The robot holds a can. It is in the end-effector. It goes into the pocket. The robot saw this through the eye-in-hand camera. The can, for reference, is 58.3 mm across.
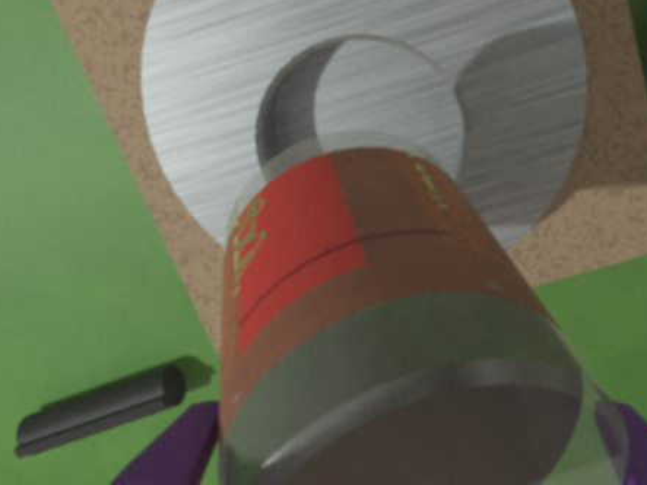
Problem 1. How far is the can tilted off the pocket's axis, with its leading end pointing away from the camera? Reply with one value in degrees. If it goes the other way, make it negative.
-4
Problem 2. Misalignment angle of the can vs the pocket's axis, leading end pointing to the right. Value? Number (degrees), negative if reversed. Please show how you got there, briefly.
Leading end at x=348, y=236
50 mm back along its center line: x=398, y=396
If it were straight, that would be at x=317, y=371
The difference has a component of 85.9 px to the right
At about 5.98 px/mm, that's 85.9 / 5.98 = 14.4 mm
Its tail end leans asin(14.4 / 50) = 17° that way, so its leading end points to the left
Answer: -17
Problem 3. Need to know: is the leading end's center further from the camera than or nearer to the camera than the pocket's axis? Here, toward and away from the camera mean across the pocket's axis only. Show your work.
Leading end at x=348, y=236, pocket at x=363, y=143
Gap along the axis ≈ 47.2 mm
Pushed straight in, it lands at x=363, y=171
Its miss has a component of 27.9 px further from the camera
Scale that way ≈ 2.98 px/mm
Offset = 27.9 / 2.98 = 9.4 mm
Answer: further
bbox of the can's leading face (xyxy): [232, 134, 452, 325]
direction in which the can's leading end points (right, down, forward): [-0.26, -0.39, 0.88]
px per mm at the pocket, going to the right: 3.2
